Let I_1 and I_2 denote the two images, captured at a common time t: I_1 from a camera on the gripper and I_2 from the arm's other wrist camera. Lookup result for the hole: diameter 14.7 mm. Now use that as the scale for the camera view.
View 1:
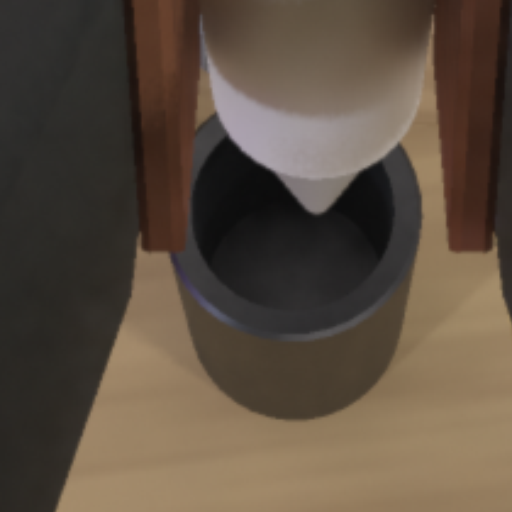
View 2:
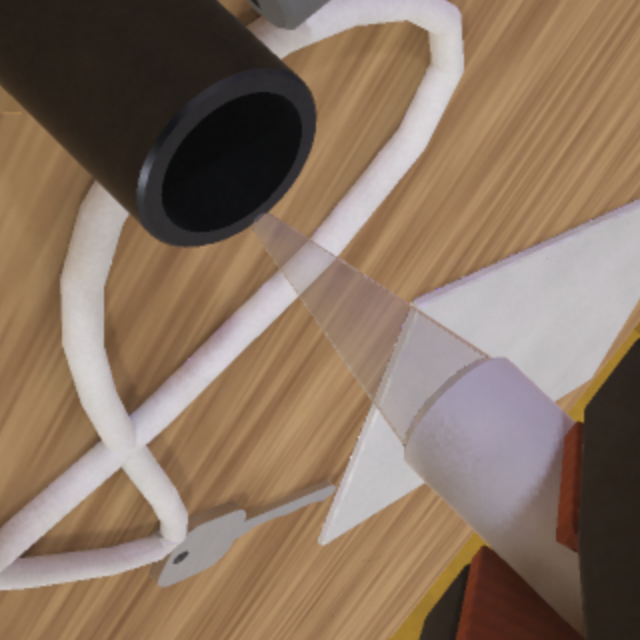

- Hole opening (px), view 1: (292, 208)
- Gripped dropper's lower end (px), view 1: (316, 198)
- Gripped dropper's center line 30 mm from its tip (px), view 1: (316, 40)
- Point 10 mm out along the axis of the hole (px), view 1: (291, 166)
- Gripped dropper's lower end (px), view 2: (261, 222)
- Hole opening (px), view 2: (234, 164)
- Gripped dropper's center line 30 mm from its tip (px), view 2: (505, 457)
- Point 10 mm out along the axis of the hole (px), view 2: (312, 239)
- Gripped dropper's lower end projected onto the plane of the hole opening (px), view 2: (219, 180)
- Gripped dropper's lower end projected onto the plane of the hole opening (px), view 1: (316, 220)
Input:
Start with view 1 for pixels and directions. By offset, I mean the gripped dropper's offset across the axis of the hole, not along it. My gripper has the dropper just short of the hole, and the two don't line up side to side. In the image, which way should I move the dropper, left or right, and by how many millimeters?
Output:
Left, 1.7 mm
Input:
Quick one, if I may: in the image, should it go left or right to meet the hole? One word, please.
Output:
left
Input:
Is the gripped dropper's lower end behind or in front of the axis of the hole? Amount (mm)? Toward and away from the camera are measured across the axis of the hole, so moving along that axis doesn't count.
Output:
In front, 0.9 mm
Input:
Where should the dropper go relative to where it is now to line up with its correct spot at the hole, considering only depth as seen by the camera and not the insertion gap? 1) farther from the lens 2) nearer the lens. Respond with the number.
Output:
1
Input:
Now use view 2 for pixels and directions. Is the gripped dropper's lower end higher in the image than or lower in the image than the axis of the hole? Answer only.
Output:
Lower
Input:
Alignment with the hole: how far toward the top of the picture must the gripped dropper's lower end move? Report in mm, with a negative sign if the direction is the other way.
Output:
1.9
